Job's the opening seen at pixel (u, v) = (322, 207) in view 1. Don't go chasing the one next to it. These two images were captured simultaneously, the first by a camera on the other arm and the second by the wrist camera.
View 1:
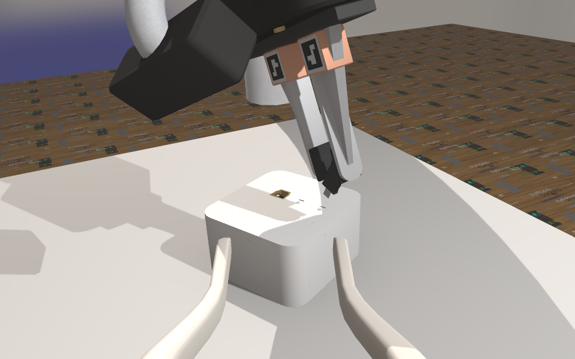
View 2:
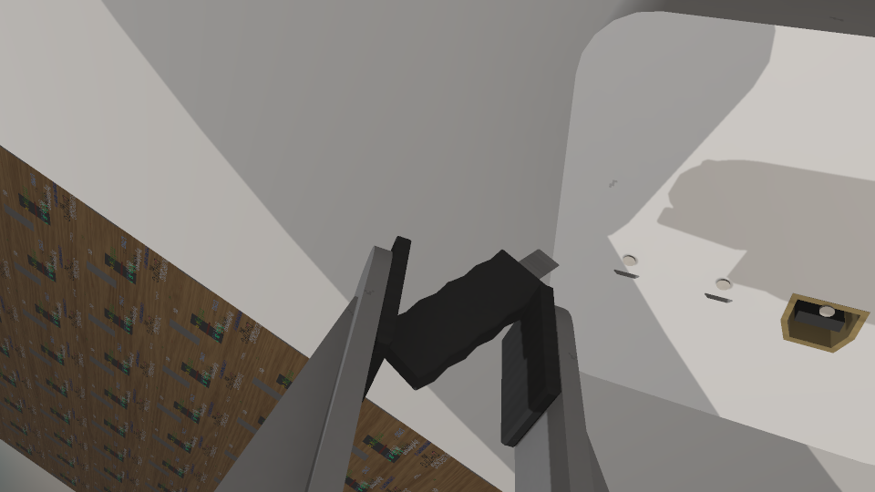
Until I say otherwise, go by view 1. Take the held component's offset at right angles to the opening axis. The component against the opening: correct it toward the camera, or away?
away
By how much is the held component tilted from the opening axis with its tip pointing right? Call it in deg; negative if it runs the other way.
-18
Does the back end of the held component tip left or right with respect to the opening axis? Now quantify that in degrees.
right, 18 degrees
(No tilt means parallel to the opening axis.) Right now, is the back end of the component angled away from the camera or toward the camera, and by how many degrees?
Toward the camera, 14 degrees
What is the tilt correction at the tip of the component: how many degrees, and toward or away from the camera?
14° toward the camera
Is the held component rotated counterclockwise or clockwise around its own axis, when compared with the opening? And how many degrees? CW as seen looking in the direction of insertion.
clockwise, 10 degrees
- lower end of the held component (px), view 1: [326, 196]
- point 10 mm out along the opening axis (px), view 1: [322, 191]
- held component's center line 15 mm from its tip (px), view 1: [335, 174]
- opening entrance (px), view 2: [626, 274]
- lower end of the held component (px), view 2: [548, 258]
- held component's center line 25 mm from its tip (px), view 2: [419, 344]
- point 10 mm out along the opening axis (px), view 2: [613, 313]
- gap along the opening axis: 15 mm
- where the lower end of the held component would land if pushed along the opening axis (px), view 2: [575, 202]
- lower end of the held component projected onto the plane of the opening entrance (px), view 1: [326, 221]
